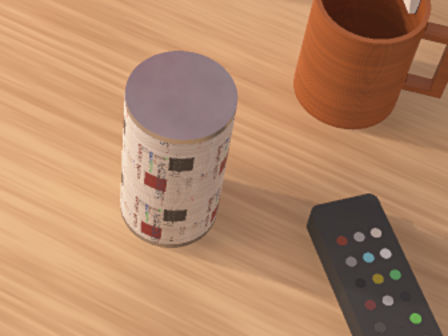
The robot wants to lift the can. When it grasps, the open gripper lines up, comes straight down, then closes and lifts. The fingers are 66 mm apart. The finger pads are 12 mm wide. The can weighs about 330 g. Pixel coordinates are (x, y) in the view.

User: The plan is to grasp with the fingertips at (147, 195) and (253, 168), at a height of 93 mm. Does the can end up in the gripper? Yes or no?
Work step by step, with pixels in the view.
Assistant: Way in: clear.
Between the pads: nothing. They close 5 mm to the side of it.
Answer: No
